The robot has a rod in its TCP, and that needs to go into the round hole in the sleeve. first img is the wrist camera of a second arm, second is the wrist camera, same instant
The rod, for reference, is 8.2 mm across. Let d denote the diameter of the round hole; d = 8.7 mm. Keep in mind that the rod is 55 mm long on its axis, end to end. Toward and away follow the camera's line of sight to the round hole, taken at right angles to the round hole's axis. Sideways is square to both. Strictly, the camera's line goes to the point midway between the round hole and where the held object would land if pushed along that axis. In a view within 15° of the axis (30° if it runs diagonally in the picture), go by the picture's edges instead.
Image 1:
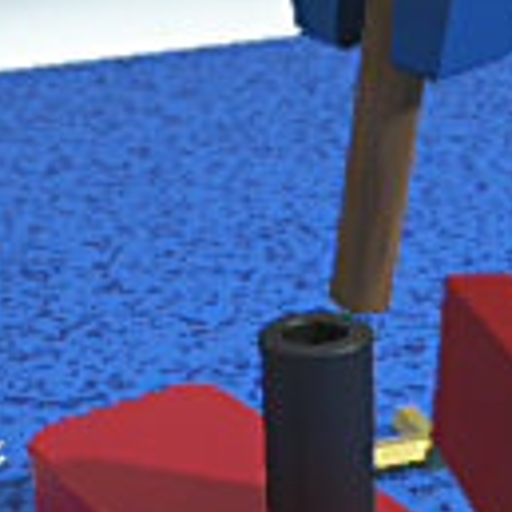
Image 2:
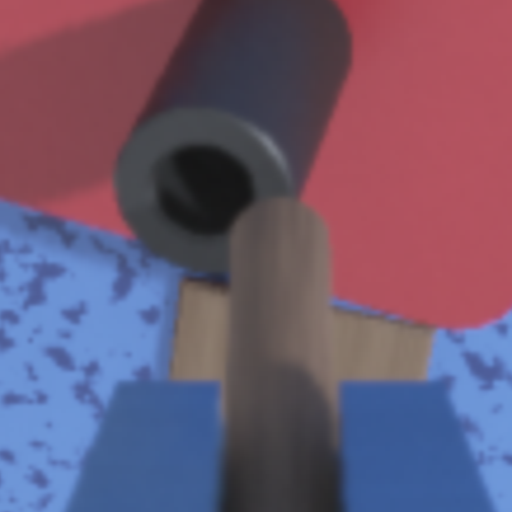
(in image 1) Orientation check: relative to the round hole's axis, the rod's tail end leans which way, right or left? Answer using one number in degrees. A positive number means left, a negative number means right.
-8
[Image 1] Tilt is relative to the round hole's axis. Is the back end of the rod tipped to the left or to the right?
right
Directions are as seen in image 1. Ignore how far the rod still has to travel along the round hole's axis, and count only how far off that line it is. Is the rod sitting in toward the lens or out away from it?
in
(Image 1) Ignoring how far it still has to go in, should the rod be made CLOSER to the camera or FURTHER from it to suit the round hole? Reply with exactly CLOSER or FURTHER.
FURTHER
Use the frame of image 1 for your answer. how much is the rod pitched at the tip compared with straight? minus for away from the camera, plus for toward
-7°
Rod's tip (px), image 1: (358, 301)
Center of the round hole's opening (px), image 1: (315, 330)
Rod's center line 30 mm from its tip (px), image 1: (388, 90)
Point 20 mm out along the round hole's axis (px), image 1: (310, 194)
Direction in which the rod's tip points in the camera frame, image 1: [-0.02, 0.85, 0.52]
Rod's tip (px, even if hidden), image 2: (280, 237)
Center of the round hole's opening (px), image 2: (202, 194)
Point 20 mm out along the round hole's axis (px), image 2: (149, 310)
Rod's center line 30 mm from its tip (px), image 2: (280, 437)
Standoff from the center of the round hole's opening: 6 mm
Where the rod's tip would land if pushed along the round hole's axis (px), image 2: (293, 202)
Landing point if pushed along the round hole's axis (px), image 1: (359, 344)
